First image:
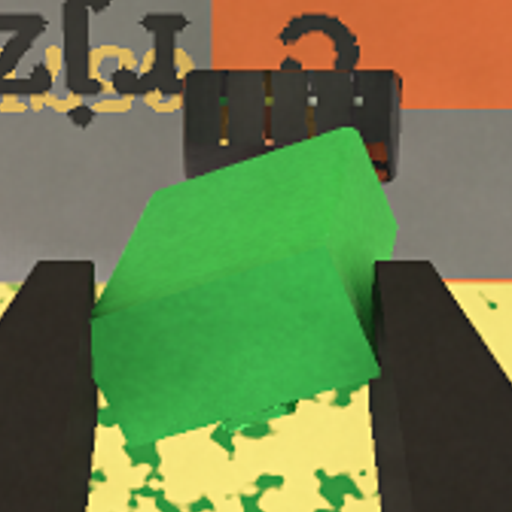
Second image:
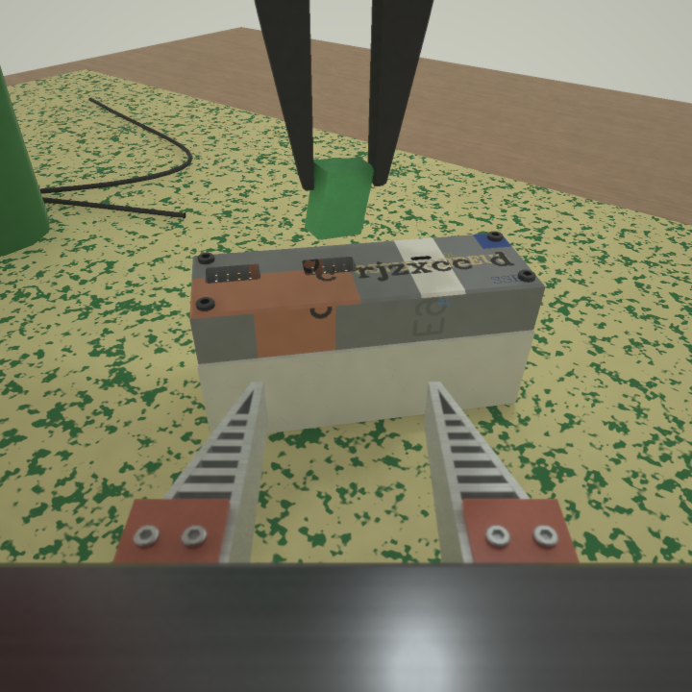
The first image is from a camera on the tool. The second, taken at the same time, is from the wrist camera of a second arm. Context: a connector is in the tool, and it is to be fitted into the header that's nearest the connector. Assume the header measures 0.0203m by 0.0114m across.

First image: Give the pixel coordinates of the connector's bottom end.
(273, 212)

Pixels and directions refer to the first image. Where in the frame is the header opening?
(291, 127)

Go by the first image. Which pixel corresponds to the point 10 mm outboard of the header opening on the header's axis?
(294, 169)

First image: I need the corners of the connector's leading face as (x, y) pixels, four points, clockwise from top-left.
(147, 192), (355, 122), (401, 232), (197, 297)

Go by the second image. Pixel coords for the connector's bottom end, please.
(332, 230)

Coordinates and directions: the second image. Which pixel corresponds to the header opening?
(329, 265)

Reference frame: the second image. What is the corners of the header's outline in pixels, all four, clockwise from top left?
(301, 260), (352, 256), (357, 271), (305, 275)

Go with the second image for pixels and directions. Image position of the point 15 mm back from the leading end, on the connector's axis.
(339, 193)

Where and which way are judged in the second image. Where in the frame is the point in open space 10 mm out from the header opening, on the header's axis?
(329, 242)

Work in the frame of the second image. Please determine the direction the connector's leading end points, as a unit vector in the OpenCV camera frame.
[-0.18, 0.79, 0.59]

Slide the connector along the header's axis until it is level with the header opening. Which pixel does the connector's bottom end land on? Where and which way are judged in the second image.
(332, 261)

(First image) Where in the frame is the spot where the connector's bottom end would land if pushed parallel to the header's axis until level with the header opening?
(270, 154)

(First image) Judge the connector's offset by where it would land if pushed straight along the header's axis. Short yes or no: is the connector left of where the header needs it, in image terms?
Yes

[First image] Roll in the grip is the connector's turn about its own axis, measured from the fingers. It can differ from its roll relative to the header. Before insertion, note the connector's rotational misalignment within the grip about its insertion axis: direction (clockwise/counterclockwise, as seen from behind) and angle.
Counterclockwise, 23°

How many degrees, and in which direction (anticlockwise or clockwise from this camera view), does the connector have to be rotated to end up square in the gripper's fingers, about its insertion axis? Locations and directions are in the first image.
23°, clockwise

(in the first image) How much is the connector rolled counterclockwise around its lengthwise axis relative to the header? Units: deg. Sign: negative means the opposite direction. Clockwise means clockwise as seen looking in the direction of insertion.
23

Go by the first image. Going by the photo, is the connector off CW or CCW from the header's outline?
It's off 23° CCW.

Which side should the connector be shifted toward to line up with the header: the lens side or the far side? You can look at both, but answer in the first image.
the lens side

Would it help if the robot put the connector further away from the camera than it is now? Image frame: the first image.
No

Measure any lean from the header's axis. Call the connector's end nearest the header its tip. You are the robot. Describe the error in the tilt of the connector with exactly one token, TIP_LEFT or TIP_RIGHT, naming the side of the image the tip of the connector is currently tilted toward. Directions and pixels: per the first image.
TIP_RIGHT

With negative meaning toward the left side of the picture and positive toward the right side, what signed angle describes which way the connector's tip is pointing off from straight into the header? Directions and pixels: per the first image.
+10°
